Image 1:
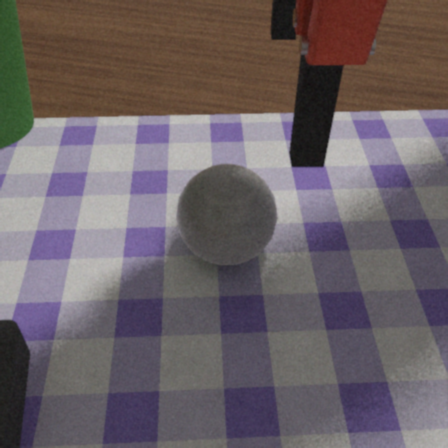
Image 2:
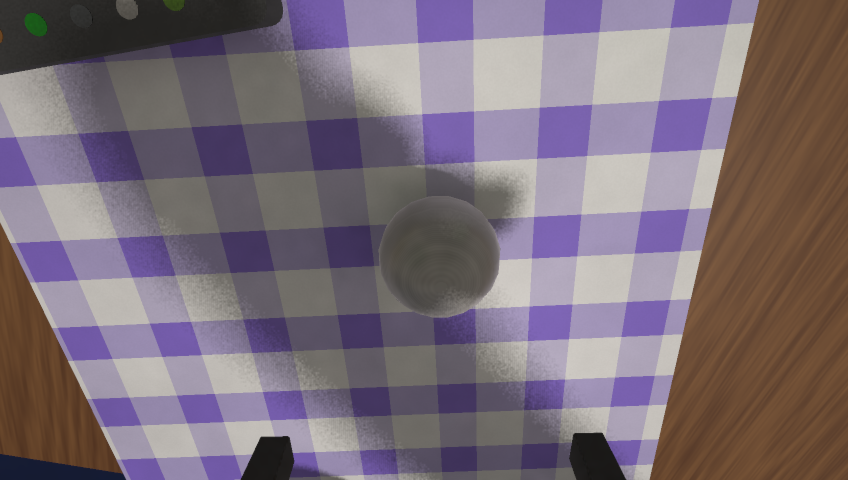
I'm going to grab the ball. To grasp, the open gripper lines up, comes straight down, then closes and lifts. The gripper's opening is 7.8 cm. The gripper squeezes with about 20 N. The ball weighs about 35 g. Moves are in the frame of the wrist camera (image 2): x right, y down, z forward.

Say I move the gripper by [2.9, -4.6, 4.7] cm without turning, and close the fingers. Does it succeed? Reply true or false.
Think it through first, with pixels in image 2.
Open fingertips: [403, 272] and [606, 269]
Their height above the table: 3.2 cm
Way in: a finger hits the ball at [401, 286].
Answer: false

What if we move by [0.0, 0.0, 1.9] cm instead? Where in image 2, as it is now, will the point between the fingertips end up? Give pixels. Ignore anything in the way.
[430, 420]

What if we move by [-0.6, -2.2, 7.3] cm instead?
[415, 322]

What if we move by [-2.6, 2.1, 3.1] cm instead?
[353, 467]

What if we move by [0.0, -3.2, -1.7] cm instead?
[432, 349]

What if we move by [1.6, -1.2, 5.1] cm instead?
[470, 358]

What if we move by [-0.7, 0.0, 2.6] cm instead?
[409, 412]
